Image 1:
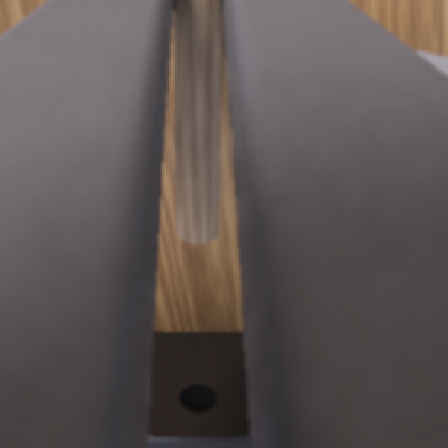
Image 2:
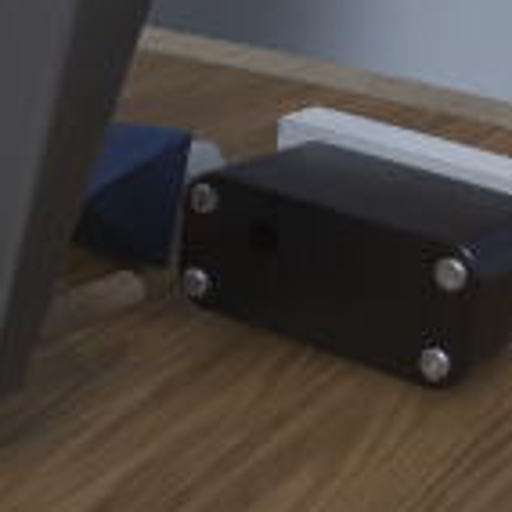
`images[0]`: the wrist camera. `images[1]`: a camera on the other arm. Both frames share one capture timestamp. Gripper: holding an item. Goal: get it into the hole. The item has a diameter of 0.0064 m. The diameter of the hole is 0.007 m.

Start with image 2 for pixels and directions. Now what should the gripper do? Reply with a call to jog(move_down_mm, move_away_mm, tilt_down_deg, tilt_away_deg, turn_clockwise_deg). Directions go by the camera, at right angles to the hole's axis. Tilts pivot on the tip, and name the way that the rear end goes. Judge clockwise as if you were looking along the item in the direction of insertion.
jog(0.2, 0.2, 0, 0, 0)
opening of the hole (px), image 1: [198, 398]
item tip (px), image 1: [197, 230]
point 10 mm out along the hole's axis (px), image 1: [198, 364]
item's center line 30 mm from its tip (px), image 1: [198, 55]
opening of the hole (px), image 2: [263, 238]
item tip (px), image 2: [128, 289]
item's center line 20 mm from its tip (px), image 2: [49, 321]
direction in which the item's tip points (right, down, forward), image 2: [0.64, -0.34, 0.69]
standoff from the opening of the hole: 41.8 mm
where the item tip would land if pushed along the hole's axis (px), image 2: [263, 236]
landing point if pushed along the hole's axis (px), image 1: [198, 399]
